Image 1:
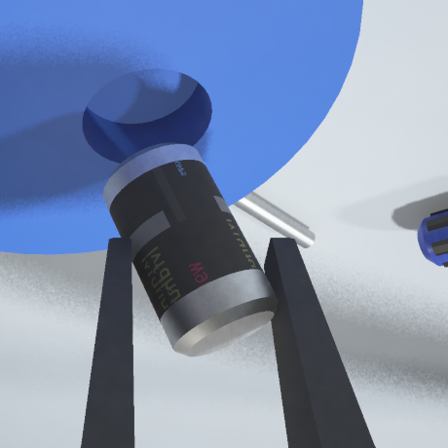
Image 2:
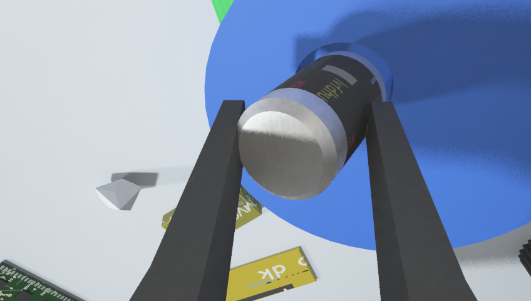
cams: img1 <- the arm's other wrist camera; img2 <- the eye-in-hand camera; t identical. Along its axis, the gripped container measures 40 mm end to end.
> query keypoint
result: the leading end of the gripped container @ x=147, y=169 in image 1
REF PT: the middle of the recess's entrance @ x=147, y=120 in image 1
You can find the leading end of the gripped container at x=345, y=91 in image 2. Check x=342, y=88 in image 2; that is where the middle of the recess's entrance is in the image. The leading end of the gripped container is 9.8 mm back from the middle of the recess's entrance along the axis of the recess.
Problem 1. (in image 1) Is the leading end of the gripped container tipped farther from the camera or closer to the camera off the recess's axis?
Closer
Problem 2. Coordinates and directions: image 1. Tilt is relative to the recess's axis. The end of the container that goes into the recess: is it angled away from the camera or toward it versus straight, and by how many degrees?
Toward the camera, 14°
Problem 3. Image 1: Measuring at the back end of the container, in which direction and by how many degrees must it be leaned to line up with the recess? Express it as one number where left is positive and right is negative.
+14°
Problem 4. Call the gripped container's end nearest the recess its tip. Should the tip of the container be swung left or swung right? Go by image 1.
It should be swung right.
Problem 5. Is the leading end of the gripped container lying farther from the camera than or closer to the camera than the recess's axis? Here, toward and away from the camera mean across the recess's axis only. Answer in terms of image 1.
Farther
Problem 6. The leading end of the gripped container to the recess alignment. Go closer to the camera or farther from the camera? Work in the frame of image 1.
Closer
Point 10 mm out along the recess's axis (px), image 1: x=154, y=153
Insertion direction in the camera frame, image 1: [-0.12, -0.79, 0.60]
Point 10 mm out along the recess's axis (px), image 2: x=339, y=107
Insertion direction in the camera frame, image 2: [0.20, -0.63, 0.75]
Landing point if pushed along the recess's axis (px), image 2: x=347, y=72
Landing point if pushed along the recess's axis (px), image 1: x=141, y=137
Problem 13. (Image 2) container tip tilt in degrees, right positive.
17
